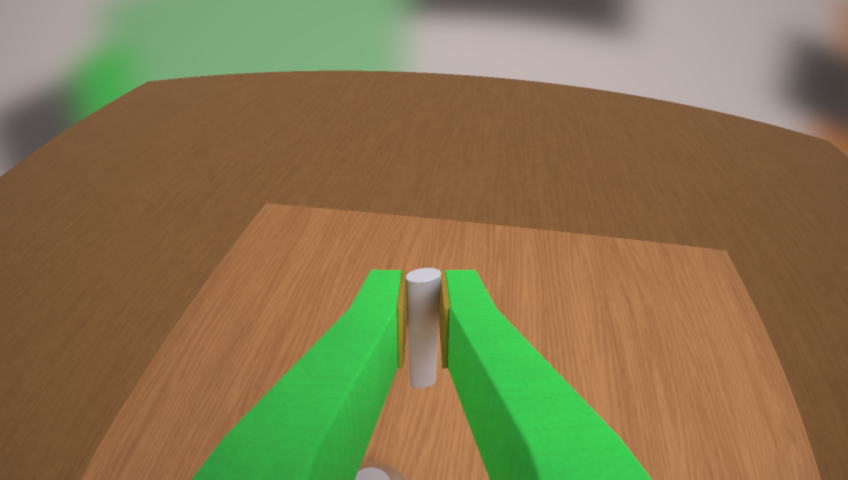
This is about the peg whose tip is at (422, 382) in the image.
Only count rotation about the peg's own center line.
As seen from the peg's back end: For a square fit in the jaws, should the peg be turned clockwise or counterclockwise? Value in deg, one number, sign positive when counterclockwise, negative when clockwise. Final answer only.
-12.2
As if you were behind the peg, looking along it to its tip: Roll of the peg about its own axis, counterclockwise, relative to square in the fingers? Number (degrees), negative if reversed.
+12.2
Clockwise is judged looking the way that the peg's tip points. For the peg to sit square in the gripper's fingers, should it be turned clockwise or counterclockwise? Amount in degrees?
12.2 deg clockwise
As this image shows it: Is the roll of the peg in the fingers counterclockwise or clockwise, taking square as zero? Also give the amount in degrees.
12.2 deg counterclockwise
